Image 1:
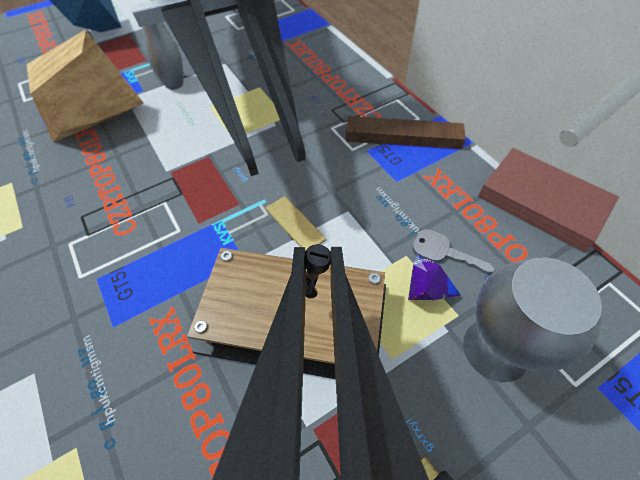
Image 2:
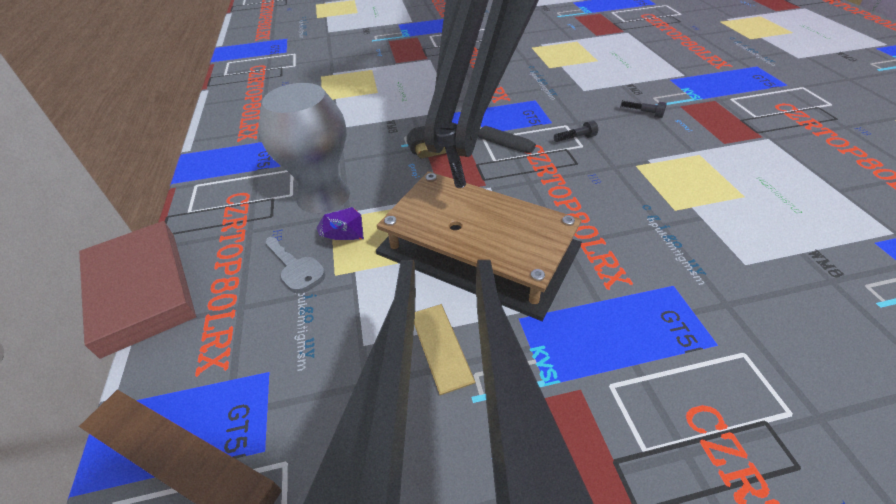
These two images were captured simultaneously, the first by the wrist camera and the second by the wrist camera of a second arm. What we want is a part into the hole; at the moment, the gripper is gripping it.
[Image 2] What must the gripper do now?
Tilt the part's tail end 10.6° to the right and 4.1° nearer to the camera, pivoting on its leading end. Shift the part 3.4 mm to the left and 7.3 mm nearer to the camera. Then slide it straight in.
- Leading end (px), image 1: (307,288)
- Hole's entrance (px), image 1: (311,292)
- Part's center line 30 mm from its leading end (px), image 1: (318,256)
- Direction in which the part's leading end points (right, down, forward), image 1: [-0.17, 0.54, 0.82]
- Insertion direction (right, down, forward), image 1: [0.02, 0.55, 0.83]
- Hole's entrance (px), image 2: (455,225)
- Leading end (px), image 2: (460,185)
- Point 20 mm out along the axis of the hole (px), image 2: (454,195)
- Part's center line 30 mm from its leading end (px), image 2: (447,131)
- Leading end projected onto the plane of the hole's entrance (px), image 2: (461,215)
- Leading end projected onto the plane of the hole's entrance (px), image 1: (309,306)
